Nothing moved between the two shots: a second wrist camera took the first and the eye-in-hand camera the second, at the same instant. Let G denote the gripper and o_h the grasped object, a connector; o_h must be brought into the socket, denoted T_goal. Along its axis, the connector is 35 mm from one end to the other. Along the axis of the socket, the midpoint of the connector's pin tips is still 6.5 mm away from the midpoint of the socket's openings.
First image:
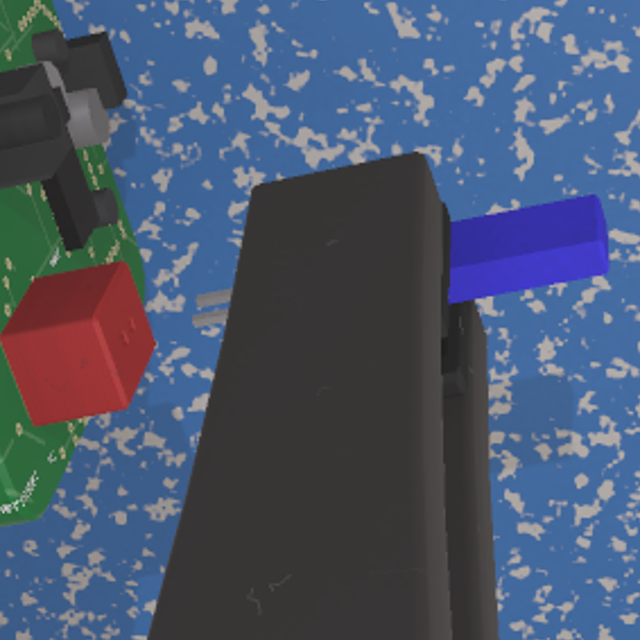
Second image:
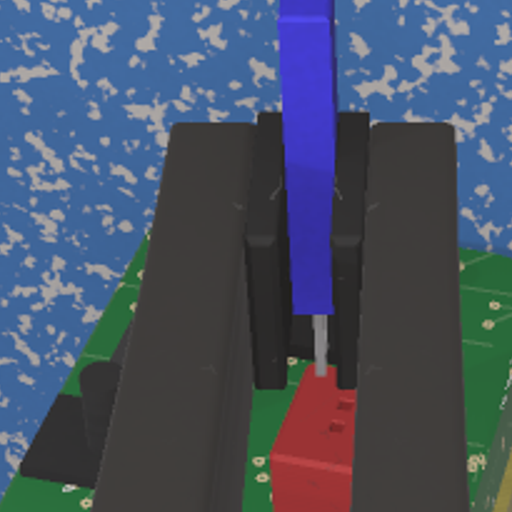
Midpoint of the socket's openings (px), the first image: (128, 332)
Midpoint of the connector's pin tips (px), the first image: (195, 311)
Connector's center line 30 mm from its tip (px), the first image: (548, 243)
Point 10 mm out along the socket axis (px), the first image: (241, 310)
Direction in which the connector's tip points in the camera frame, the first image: [-0.97, 0.19, 0.15]
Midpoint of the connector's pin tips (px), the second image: (322, 360)
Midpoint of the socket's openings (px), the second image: (340, 415)
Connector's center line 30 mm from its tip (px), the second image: (308, 48)
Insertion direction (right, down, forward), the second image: [0.00, 0.79, 0.62]
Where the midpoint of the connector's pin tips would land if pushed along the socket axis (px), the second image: (325, 420)
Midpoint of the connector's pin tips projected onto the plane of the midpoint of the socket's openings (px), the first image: (122, 325)

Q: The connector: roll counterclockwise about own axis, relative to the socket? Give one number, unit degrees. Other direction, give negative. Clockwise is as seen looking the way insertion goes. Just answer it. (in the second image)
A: 14

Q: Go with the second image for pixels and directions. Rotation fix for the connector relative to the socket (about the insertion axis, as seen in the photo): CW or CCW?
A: CW

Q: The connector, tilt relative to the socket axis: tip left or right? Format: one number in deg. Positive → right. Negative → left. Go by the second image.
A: 0

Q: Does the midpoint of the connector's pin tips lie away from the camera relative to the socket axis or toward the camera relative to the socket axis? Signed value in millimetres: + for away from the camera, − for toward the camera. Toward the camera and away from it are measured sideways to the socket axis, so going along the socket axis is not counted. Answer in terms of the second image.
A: 0
